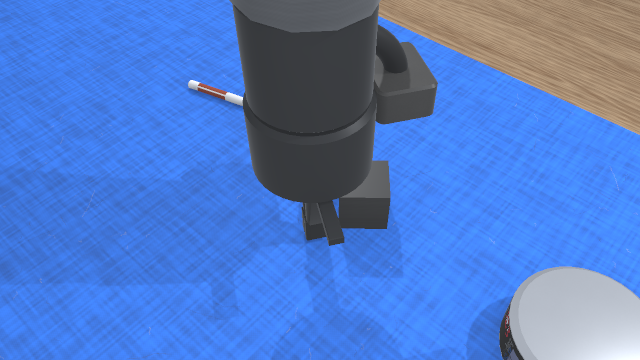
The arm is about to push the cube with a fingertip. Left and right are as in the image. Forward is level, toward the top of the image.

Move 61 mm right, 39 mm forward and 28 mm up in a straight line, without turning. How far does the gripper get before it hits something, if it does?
About 12 mm
